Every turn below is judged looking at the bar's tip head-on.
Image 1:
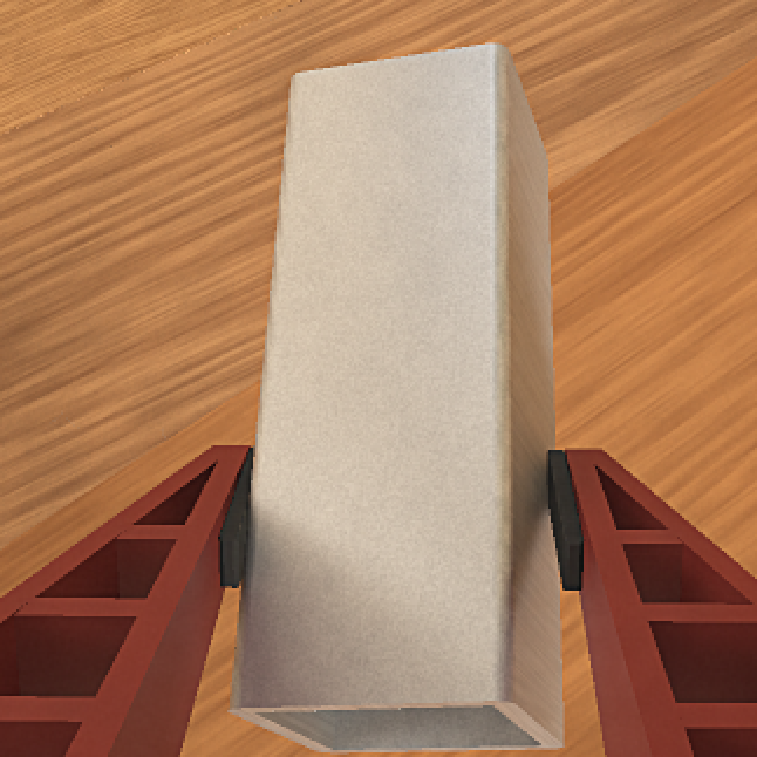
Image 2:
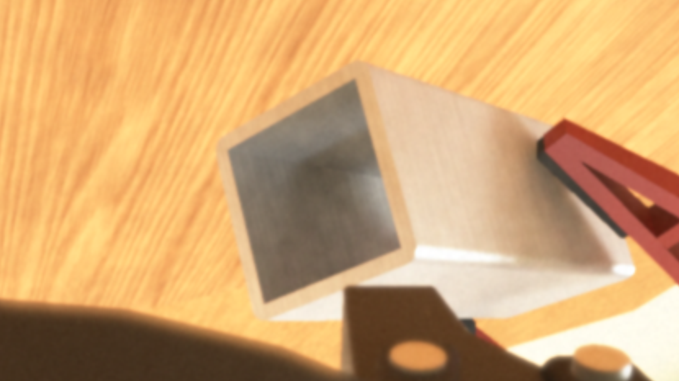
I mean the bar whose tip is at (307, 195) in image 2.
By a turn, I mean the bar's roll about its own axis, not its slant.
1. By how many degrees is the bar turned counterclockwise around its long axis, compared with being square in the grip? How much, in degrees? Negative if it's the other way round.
-15.3
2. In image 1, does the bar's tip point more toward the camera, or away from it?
Away
